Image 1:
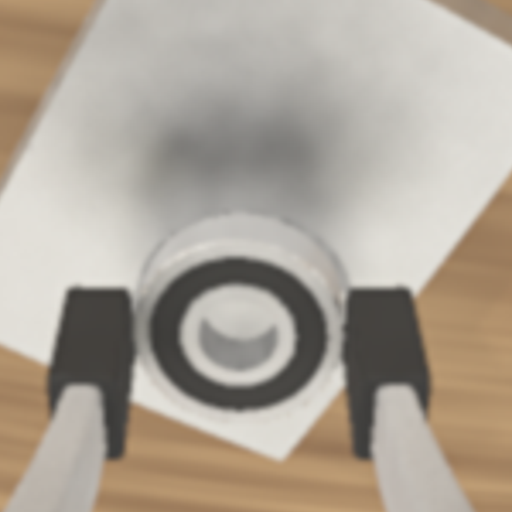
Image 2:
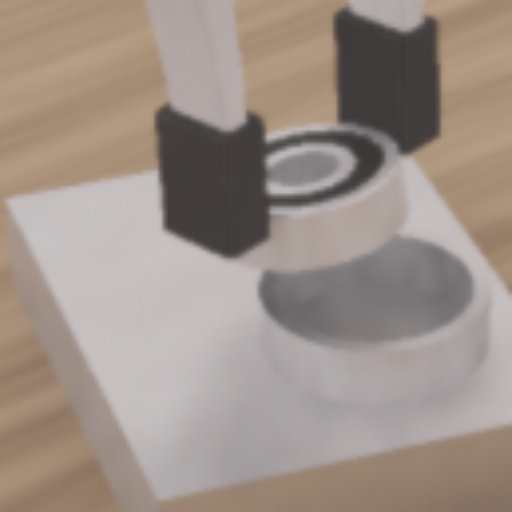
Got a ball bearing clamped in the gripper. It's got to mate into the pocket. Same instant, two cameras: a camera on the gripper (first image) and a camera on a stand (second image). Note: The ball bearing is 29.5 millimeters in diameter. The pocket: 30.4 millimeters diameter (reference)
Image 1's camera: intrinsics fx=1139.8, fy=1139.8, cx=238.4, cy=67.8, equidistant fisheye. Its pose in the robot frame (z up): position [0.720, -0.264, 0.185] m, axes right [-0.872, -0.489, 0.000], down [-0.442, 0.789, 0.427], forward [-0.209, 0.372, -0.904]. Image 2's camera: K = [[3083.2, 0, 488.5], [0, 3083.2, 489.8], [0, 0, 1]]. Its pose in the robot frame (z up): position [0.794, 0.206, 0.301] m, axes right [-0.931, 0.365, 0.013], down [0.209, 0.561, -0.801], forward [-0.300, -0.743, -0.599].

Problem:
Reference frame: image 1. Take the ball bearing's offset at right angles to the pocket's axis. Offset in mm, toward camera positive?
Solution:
11.8 mm
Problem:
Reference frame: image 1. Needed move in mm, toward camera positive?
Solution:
-11.8 mm
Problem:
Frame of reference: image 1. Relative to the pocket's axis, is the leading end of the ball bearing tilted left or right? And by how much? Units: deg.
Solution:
3° right
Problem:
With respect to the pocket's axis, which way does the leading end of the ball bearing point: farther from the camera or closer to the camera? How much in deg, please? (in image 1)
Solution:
9° farther
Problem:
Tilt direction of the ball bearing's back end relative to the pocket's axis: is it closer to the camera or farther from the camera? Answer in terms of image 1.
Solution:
Closer
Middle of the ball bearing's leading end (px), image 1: (241, 306)
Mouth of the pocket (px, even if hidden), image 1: (243, 339)
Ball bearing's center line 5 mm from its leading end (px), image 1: (239, 322)
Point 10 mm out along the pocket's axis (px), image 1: (244, 381)
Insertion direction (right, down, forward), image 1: [0.00, -0.43, 0.90]
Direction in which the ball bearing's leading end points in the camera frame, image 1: [0.05, -0.27, 0.96]
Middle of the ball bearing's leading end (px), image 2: (314, 222)
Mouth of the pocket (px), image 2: (374, 286)
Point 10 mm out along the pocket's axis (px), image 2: (374, 230)
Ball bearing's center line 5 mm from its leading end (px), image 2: (308, 194)
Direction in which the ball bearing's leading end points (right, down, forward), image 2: [0.14, 0.83, 0.54]
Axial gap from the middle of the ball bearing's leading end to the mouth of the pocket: 6.8 mm
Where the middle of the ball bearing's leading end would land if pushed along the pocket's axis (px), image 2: (315, 260)
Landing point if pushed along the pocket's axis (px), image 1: (241, 278)
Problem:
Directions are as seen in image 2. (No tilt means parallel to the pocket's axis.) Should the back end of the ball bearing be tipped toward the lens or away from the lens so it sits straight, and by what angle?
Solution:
Toward the lens, 4°
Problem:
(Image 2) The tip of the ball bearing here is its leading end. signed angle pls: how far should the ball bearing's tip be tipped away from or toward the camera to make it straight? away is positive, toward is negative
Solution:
+4°
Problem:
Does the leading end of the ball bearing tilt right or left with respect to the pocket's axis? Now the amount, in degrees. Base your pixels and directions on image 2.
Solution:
9° right
